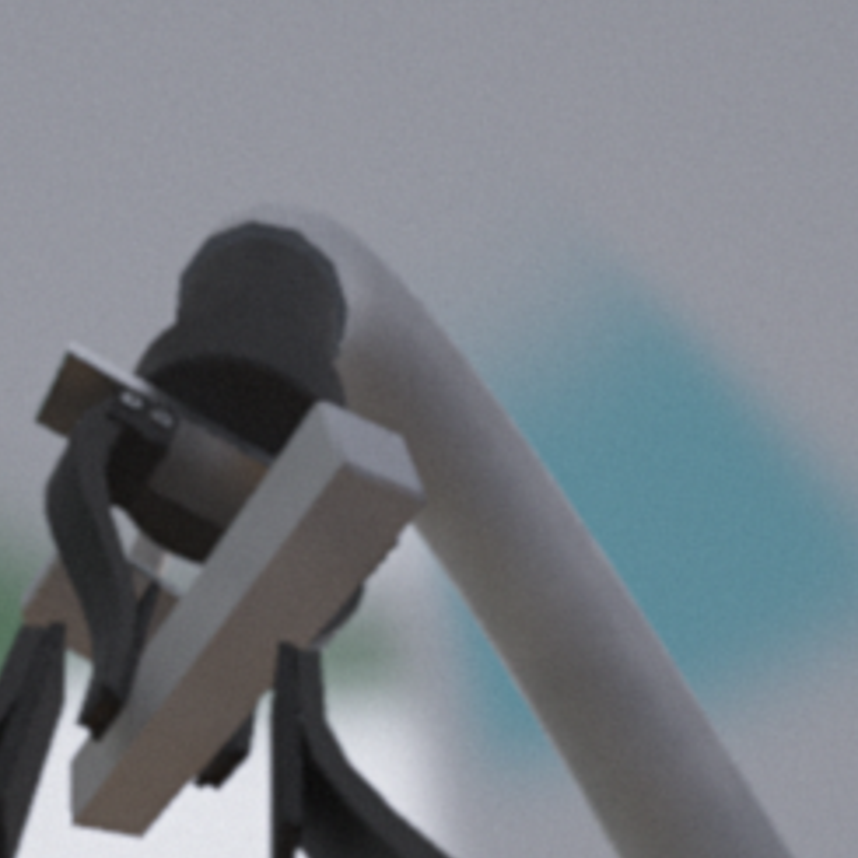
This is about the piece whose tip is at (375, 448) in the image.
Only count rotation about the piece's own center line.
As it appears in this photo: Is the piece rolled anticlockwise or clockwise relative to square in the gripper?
Anticlockwise
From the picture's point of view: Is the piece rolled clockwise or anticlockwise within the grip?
Anticlockwise
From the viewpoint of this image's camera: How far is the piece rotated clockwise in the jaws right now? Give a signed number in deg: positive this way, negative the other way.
-16
